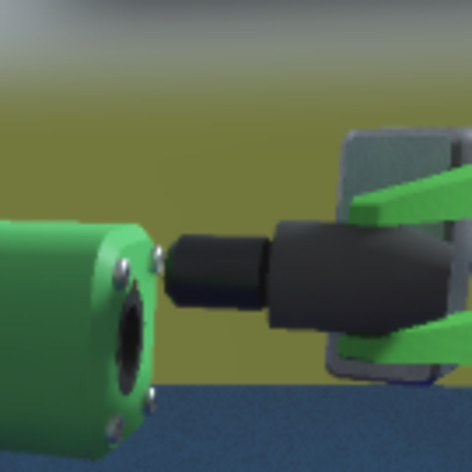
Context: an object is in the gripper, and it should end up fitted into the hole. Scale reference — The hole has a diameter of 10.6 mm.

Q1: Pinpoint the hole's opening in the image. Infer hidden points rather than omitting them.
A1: (130, 341)
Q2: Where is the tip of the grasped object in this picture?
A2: (169, 270)
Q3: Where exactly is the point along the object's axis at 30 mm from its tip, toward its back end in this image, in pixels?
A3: (407, 280)
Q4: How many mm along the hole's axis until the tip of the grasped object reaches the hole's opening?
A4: 6 mm
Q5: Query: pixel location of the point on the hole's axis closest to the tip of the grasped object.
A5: (171, 344)
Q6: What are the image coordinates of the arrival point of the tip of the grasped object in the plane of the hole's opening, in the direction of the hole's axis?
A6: (126, 268)
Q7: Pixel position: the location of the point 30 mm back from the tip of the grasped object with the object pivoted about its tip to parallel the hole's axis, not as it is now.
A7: (407, 280)
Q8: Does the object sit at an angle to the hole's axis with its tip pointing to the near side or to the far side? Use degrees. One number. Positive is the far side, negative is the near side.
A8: 0
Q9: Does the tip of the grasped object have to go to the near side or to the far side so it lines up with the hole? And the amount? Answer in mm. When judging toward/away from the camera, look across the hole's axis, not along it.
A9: Far side, 6 mm
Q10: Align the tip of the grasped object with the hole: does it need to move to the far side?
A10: Yes
